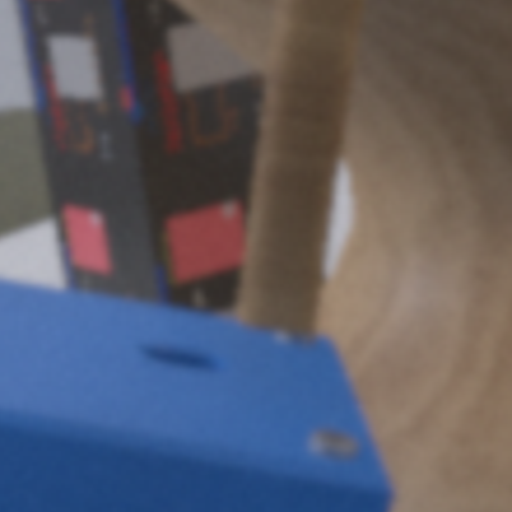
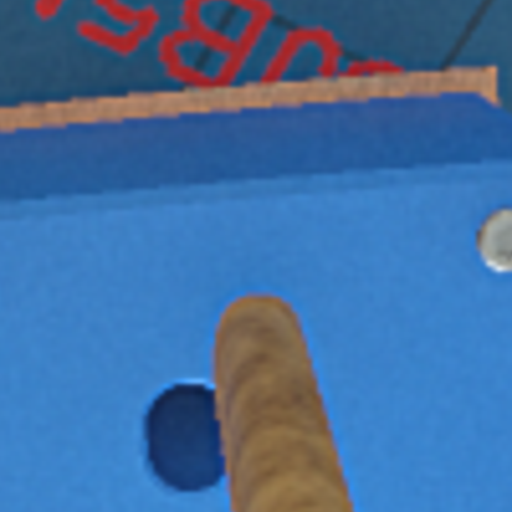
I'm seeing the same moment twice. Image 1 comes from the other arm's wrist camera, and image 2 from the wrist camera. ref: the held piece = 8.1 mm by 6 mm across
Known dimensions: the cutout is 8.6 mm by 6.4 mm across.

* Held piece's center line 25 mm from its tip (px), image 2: [285, 483]
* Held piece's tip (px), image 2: [256, 347]
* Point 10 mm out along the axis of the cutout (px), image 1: [201, 263]
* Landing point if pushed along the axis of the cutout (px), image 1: [263, 384]
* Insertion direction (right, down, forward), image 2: [0.08, -0.32, 0.94]
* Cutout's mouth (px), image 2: [190, 439]

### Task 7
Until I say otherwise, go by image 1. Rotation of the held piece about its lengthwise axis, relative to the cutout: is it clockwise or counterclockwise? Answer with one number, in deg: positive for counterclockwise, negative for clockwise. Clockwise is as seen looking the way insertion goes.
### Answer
-14

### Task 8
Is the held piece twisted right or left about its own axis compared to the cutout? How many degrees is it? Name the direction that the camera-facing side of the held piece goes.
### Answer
Left, 14 deg
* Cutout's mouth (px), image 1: [182, 356]
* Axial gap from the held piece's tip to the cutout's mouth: 6.1 mm

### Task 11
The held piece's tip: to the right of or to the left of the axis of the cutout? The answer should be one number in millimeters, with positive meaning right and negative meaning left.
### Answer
+8.7

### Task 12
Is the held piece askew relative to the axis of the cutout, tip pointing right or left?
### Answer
Right
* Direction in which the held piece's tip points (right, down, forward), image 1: [-0.11, 0.94, 0.33]
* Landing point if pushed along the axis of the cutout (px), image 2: [250, 326]
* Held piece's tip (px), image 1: [276, 326]
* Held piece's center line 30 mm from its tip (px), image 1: [317, 21]

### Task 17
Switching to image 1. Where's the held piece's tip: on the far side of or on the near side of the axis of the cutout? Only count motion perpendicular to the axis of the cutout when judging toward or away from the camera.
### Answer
Near side

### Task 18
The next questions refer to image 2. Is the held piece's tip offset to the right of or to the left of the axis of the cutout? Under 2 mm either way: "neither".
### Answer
Right

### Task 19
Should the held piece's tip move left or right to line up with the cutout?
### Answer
Left
